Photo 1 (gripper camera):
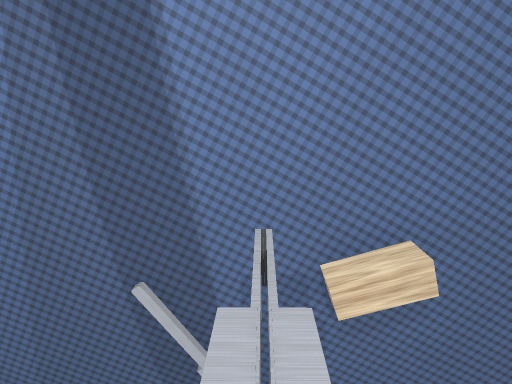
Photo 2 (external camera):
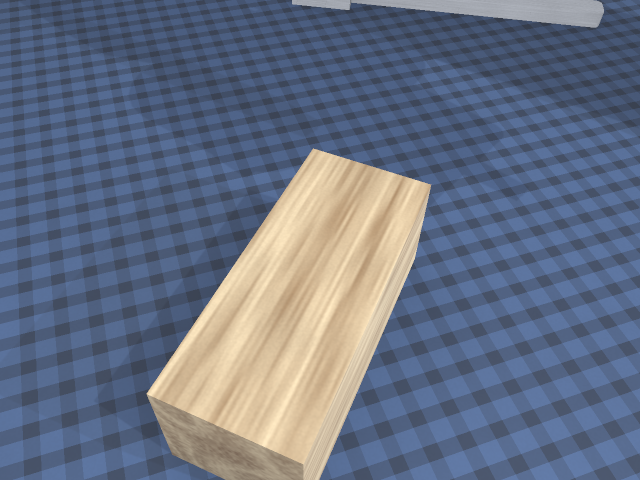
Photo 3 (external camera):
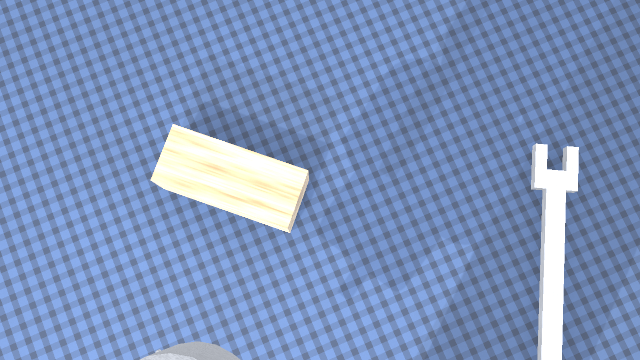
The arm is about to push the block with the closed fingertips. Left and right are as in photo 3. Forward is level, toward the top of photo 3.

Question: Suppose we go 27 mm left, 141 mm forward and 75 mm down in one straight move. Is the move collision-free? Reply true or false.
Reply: false
